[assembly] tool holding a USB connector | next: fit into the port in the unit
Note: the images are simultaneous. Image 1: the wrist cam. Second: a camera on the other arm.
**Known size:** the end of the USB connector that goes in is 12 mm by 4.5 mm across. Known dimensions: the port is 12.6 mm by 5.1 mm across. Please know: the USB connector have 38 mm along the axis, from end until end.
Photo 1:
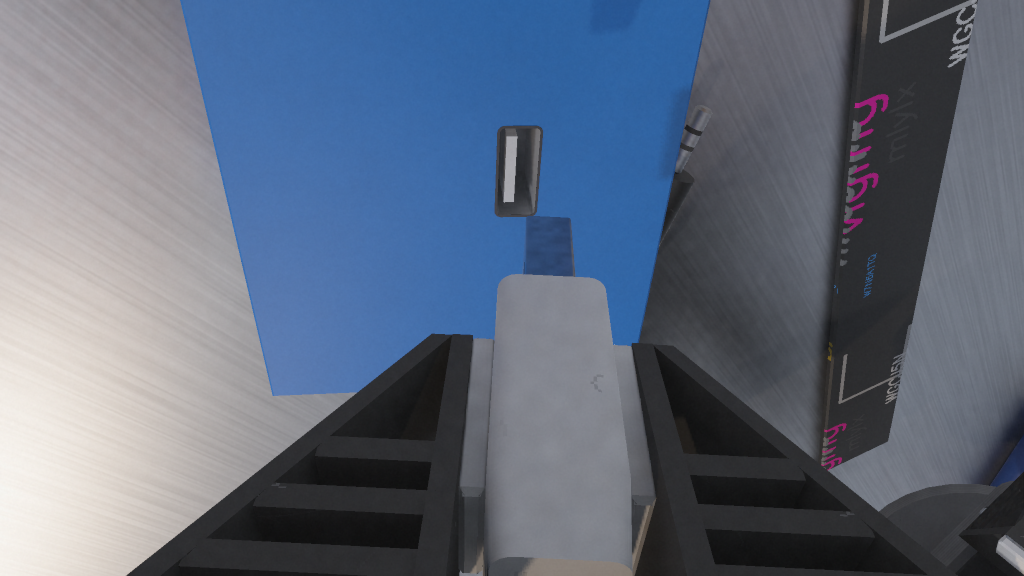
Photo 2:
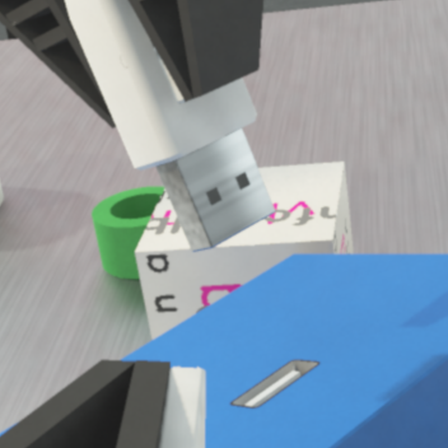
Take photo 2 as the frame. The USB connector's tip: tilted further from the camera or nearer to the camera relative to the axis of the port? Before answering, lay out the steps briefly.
If it were straight, the USB connector would be seen about 76° from end-on
It's seen about 81° from end-on
Its back end leans 81 - 76 = 5° further from the camera, so its tip points nearer to the camera
Final answer: Nearer
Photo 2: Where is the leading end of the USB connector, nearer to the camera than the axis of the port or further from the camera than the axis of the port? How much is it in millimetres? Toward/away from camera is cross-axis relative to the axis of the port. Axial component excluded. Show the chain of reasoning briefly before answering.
Photo 2: tip at [234, 232], port at [275, 383]
Photo 1: tip at [544, 263], port at [517, 173]
Let g be the gap along the axis, d the offset away from photo 2's camera, and s the offset to the right in photo 2
s ≈ 1.0 mm
In photo 2 it looks 20.0 mm out along the axis: 0.93 g + 0.37 d = 20.0
In photo 1 it looks 9.8 mm out along the axis: 0.5 g - 0.7 d - 0.52 s = 9.8
Solving: g = 21.3 mm, d = 0.5 mm
Final answer: Further, 0.5 mm
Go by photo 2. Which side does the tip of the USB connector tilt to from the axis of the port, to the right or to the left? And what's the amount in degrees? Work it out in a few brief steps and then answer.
Tip at [234, 232]
10 mm back along its center line: [204, 160]
If it were straight, that would be at [210, 158]
The difference has a component of 6.4 px to the left
At about 7.93 px/mm, that's 6.4 / 7.93 = 0.8 mm
Its back end leans asin(0.8 / 10) = 5° that way, so its tip points to the right
Final answer: Right, 5 degrees
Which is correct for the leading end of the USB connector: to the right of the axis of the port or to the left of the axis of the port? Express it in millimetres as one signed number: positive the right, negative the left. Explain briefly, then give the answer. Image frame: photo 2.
Tip at [234, 232], port at [275, 383]
Gap along the axis ≈ 21.4 mm
Pushed straight in, it lands at [282, 379]
Its miss has a component of 7.8 px to the right
Scale that way ≈ 7.49 px/mm
Offset = 7.8 / 7.49 = 1.0 mm
Final answer: 1.0
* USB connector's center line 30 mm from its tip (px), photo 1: [550, 509]
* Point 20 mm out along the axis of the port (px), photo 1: [538, 264]
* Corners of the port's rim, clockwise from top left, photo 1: [500, 128], [540, 128], [534, 214], [496, 215]
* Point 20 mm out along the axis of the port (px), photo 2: [230, 245]
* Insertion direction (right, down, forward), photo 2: [0.29, 0.91, 0.30]
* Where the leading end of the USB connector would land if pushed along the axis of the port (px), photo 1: [521, 165]
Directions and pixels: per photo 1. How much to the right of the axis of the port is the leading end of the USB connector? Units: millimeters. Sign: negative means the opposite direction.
0.6
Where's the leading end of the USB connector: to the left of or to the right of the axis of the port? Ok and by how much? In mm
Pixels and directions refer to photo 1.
Right, 0.6 mm
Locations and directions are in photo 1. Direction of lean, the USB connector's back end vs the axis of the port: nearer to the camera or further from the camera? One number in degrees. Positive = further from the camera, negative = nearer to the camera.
-2
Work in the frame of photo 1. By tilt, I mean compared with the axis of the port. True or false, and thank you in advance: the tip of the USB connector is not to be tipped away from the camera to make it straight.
True
